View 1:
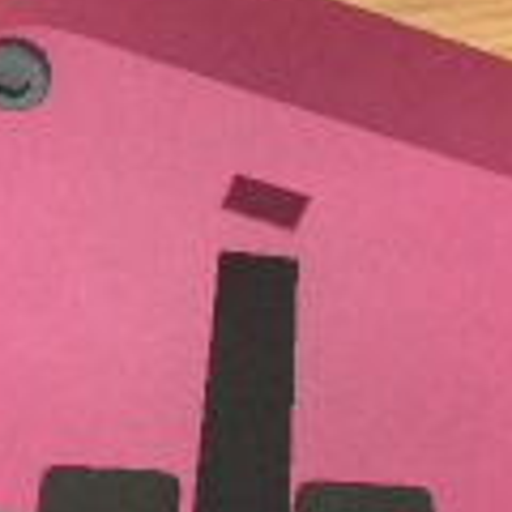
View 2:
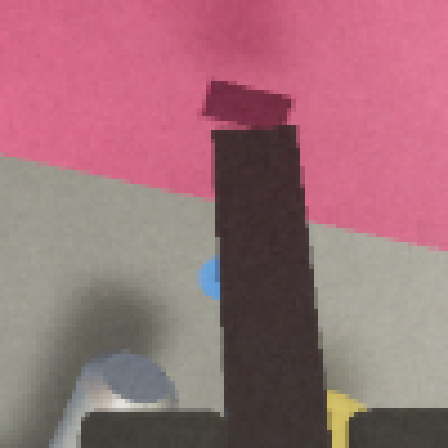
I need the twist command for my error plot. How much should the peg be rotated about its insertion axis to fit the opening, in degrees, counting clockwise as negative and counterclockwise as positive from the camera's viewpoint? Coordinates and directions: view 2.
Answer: -16°
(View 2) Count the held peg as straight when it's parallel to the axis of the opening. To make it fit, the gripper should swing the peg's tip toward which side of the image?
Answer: Right
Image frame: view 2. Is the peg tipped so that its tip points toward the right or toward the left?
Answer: Its tip points toward the left.
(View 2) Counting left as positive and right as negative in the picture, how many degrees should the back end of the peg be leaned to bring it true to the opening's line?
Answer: 3°
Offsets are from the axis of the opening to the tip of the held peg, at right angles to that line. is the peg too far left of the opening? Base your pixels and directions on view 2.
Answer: no
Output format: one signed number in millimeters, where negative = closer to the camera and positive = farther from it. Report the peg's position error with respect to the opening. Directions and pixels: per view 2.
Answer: -1.9
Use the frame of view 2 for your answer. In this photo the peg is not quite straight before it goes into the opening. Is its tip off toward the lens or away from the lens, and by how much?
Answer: Toward the lens, 2°
